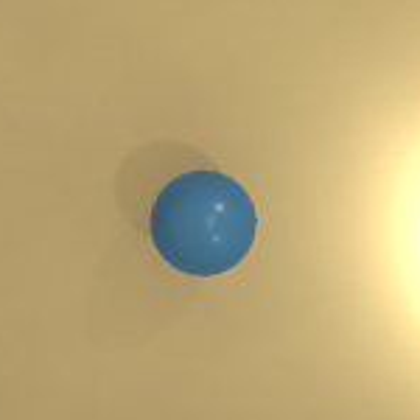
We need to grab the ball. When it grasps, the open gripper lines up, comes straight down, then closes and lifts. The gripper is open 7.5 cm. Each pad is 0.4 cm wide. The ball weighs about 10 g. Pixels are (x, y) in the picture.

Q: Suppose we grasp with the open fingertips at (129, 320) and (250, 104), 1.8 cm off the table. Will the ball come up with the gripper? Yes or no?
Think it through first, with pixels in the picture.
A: Way in: clear.
The fingers overlap it by 1.3 cm from their tips.
Width at the pads: 3.0 cm
Once gripped, the pads press on it about 15° from head-on.
Weight: about 10 g
Center of mass: (202, 223), 0.6 cm horizontally from the middle of where it's gripped
The pads can hold that.
Answer: Yes
